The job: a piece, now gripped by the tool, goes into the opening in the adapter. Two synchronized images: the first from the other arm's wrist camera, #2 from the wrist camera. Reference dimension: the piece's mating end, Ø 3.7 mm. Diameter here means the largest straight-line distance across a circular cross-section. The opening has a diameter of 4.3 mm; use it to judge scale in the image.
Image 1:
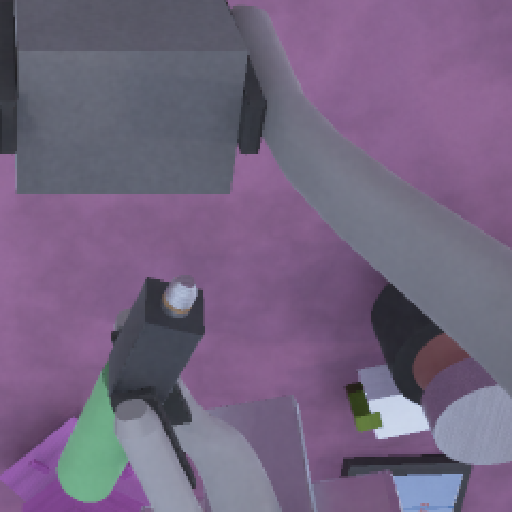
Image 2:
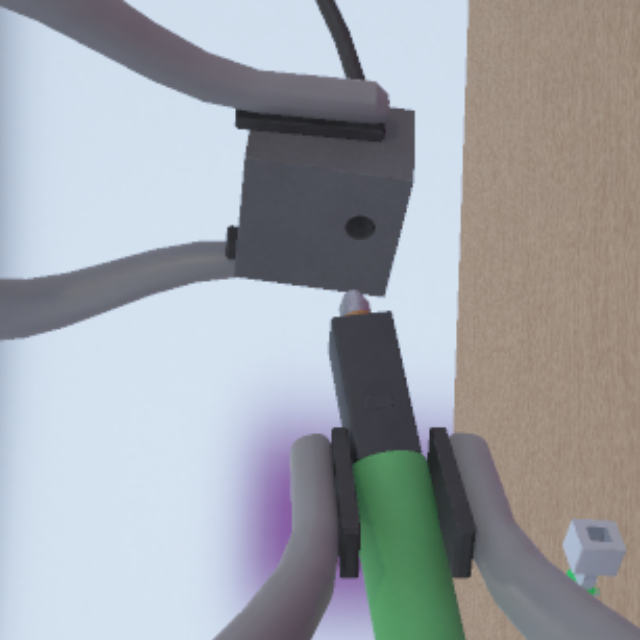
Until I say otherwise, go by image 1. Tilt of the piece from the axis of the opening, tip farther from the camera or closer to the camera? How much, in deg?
Closer, 12 degrees
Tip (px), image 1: (187, 281)
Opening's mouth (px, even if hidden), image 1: (121, 107)
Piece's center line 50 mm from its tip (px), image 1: (87, 470)
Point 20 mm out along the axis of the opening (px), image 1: (112, 246)
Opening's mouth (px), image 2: (360, 227)
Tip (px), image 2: (351, 295)
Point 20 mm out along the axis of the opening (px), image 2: (353, 327)
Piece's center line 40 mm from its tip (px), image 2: (414, 609)
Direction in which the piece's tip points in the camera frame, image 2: [-0.13, -0.91, 0.40]
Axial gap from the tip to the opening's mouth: 24.3 mm
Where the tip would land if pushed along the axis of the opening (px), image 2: (360, 171)
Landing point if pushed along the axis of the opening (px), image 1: (205, 114)
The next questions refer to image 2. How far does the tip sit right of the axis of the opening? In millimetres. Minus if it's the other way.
-0.5
